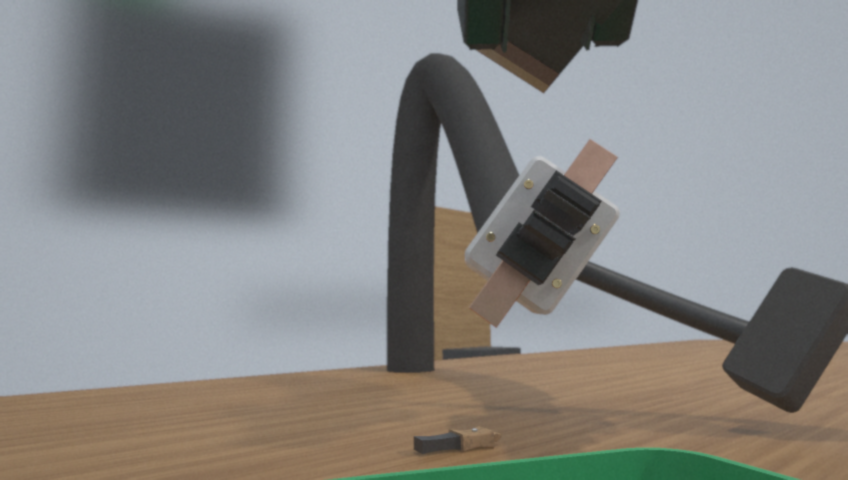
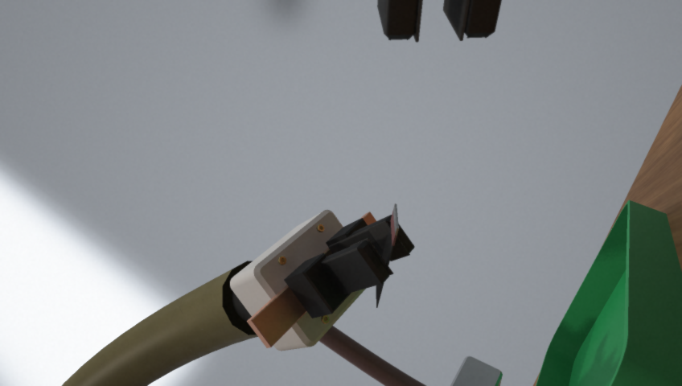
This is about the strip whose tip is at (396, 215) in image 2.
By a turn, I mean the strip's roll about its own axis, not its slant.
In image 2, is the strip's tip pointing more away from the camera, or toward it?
Toward
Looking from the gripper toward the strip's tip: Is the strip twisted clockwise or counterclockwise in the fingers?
Clockwise
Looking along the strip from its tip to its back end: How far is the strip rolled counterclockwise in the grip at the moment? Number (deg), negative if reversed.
33
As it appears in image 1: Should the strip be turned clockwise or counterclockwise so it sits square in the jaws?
Counterclockwise
